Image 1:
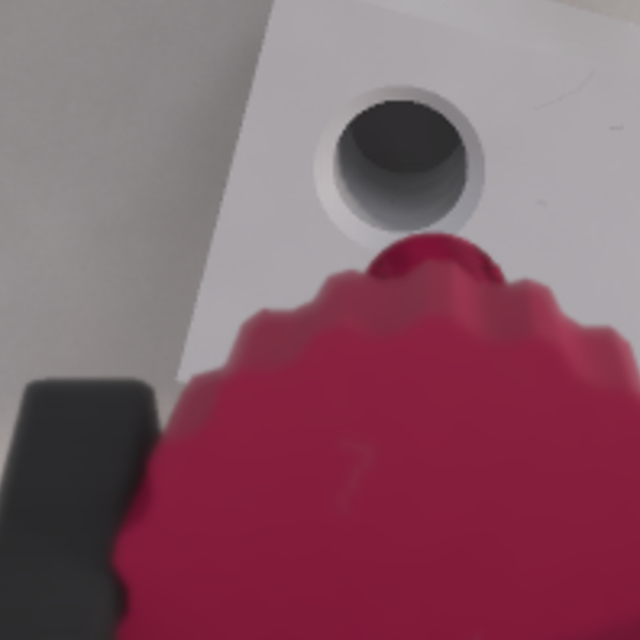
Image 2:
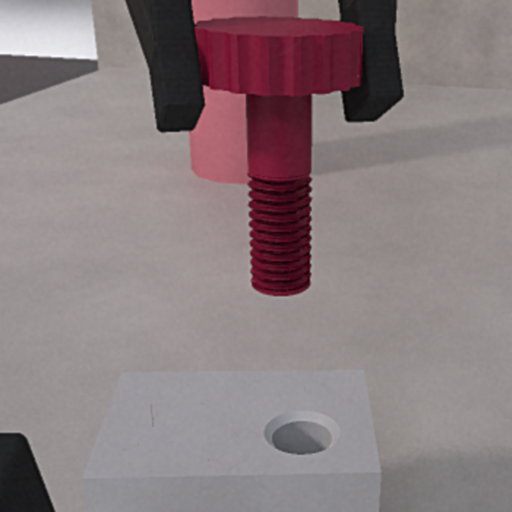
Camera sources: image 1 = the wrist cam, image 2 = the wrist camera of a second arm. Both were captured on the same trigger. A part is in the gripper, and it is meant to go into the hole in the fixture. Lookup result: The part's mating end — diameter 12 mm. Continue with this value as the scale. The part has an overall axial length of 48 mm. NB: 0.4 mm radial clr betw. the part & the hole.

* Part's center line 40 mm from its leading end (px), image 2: (278, 72)

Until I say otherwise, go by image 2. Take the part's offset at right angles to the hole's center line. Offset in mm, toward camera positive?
-1.9 mm

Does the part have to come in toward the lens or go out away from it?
in
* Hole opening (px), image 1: (399, 170)
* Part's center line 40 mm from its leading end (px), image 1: (425, 543)
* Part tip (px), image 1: (432, 306)
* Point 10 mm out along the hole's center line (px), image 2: (302, 391)
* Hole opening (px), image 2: (302, 431)
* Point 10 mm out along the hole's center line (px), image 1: (396, 195)
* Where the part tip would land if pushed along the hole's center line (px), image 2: (282, 426)

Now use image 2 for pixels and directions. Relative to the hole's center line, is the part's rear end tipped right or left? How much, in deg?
0.0°

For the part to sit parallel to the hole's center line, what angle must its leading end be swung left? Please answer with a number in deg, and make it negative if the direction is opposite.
0.0

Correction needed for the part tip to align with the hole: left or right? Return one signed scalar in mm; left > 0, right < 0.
-4.1

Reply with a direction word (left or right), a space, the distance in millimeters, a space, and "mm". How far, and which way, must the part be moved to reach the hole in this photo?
right 4.1 mm
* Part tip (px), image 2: (281, 284)
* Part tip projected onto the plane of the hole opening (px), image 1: (436, 200)
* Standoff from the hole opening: 33.2 mm
